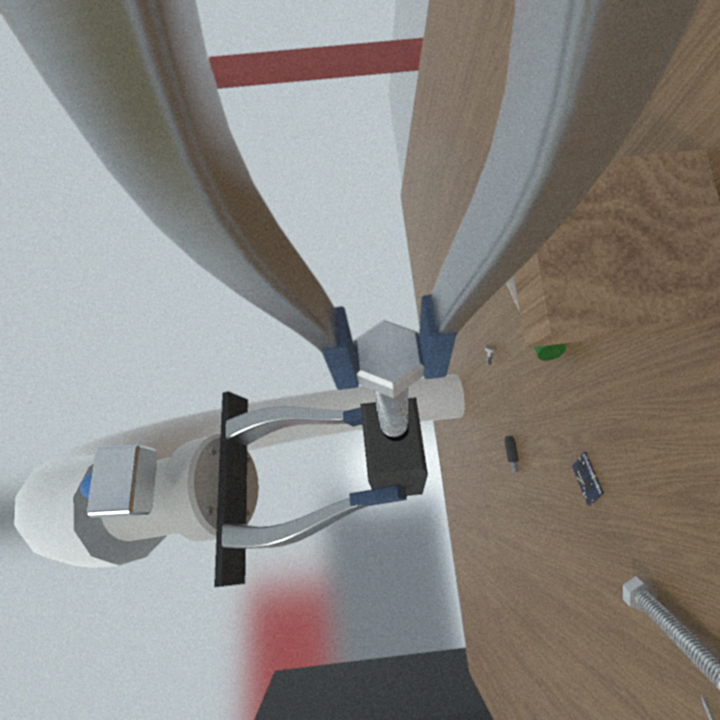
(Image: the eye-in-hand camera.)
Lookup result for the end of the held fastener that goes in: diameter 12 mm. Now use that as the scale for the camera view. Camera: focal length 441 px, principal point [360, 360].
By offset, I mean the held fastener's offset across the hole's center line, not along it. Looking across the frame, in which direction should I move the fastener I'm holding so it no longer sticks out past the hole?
To the right.
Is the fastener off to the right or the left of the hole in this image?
The left
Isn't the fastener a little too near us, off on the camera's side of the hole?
Yes
